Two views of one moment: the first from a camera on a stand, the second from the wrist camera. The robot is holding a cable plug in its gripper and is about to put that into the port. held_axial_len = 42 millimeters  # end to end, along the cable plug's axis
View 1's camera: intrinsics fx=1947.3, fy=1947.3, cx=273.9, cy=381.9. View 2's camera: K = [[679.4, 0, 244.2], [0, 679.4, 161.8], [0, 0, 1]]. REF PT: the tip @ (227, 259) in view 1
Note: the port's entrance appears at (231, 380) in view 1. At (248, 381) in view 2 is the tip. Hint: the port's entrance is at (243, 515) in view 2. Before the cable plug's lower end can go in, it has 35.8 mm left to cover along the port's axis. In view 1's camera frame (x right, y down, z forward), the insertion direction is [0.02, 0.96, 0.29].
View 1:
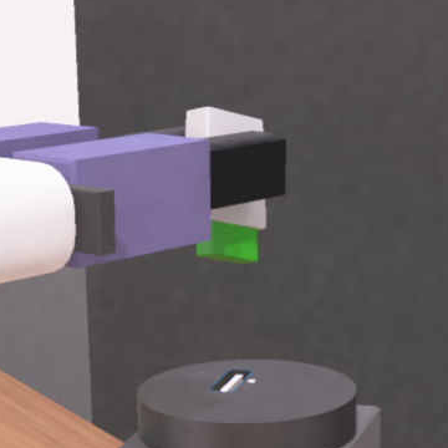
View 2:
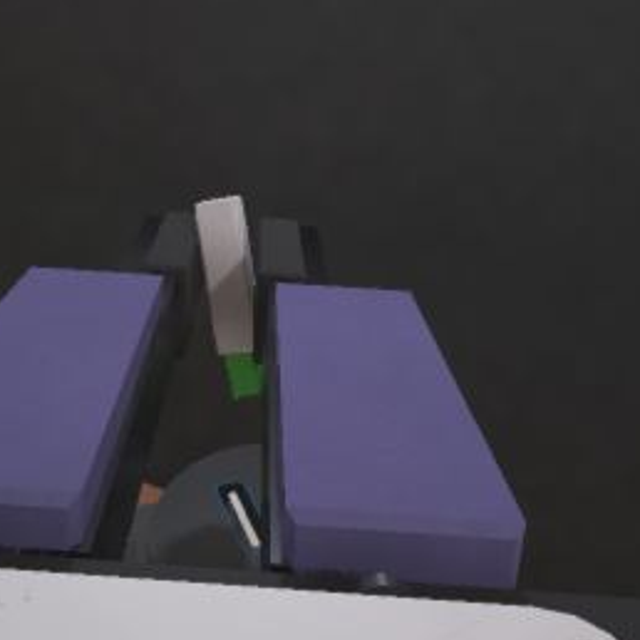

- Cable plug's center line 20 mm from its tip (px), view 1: (226, 190)
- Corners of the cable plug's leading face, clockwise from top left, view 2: (237, 370), (263, 366), (261, 394), (232, 398)
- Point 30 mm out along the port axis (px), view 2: (252, 406)
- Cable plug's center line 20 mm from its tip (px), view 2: (234, 293)
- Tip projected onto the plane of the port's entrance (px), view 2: (238, 511)
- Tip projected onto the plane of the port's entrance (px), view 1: (230, 378)
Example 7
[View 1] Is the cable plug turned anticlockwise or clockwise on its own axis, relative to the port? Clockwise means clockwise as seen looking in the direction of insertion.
Clockwise
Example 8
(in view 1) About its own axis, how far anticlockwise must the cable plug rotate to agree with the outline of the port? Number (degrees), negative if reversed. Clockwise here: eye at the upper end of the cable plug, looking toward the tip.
22.5
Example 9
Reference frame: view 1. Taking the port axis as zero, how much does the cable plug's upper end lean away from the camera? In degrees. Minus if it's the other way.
21.6
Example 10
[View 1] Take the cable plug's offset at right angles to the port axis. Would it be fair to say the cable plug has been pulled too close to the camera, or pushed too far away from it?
pushed
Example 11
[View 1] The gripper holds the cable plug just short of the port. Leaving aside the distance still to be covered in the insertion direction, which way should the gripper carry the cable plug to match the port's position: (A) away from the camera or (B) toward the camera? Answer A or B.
B
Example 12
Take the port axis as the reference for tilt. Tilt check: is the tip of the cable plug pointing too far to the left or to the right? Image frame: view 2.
right
